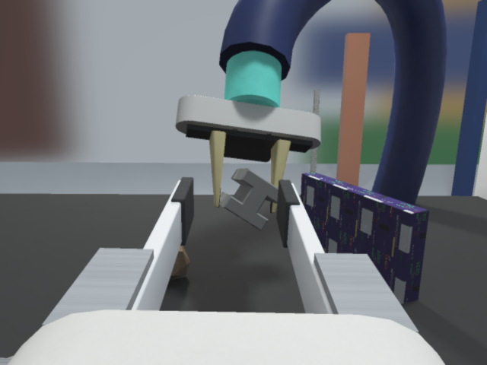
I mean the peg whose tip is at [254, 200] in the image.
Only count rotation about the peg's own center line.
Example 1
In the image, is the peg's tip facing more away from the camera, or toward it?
Toward

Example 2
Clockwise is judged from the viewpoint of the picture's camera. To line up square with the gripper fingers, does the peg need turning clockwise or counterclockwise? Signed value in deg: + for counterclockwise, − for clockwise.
+26
